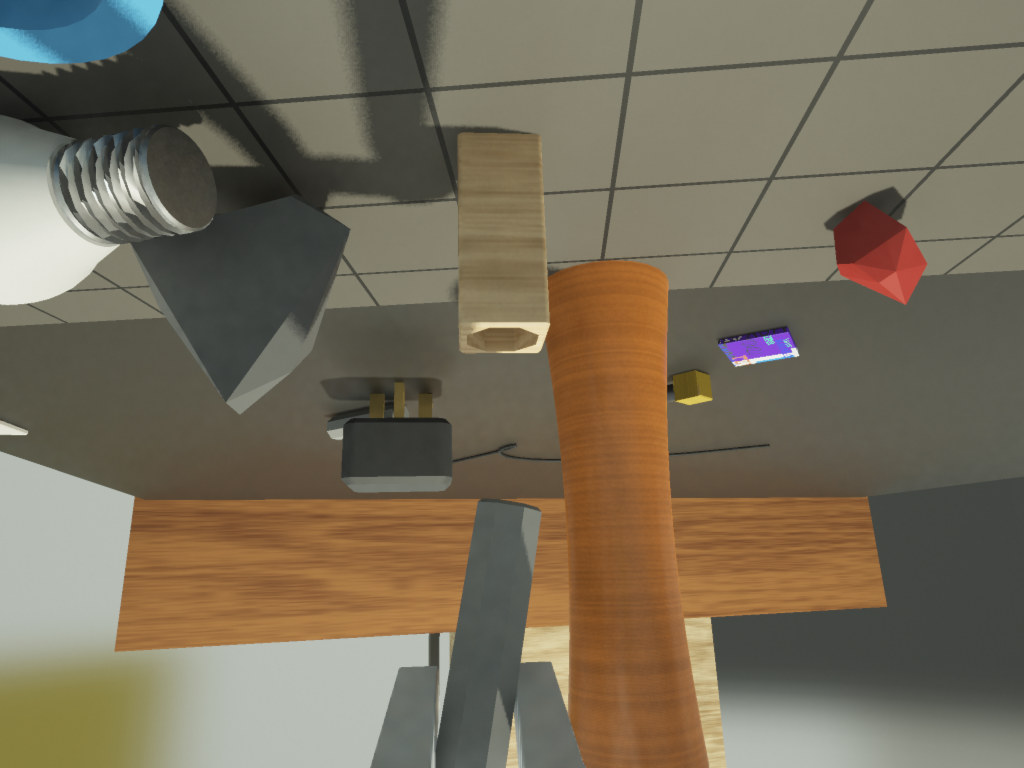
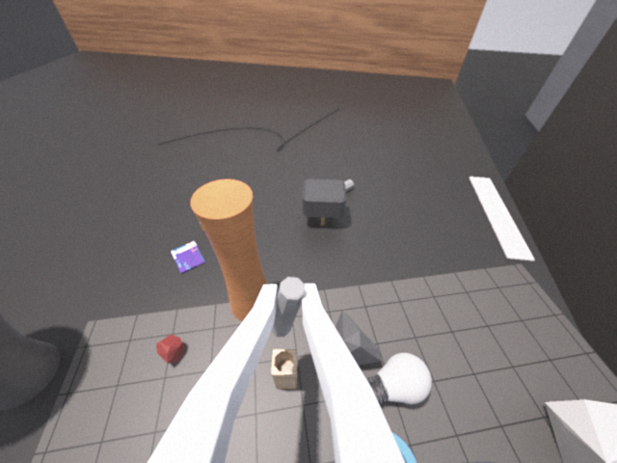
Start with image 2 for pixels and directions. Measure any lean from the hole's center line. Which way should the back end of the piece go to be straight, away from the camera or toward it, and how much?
Away from the camera, 2.9 degrees.
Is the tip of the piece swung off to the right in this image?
No.
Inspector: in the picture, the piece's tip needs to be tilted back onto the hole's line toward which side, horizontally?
Right
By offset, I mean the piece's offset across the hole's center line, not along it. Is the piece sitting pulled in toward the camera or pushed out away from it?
Pushed out away from the camera, 11 mm.
